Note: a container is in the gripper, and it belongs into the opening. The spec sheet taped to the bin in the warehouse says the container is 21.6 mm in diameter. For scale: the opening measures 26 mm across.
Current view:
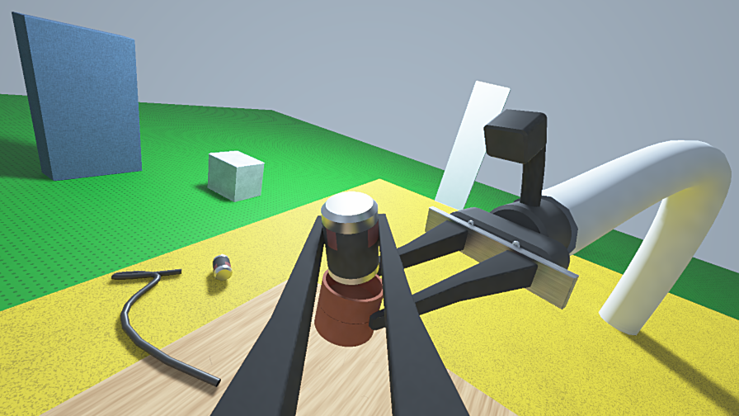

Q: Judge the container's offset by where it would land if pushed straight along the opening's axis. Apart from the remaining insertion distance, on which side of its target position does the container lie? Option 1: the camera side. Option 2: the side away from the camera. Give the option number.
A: 1
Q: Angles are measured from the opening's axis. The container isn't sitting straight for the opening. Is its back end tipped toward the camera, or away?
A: Toward
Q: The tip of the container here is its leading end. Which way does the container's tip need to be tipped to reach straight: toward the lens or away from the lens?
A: Toward the lens, by 13°.
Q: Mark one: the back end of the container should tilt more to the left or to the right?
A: right
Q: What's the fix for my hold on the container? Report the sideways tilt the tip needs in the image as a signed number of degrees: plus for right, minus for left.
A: -13°
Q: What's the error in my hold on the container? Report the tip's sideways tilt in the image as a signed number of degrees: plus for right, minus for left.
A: 13°
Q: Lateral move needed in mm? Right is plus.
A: 1.4 mm
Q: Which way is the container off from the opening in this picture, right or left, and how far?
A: Left, 1.4 mm
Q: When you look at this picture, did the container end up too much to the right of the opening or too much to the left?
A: left
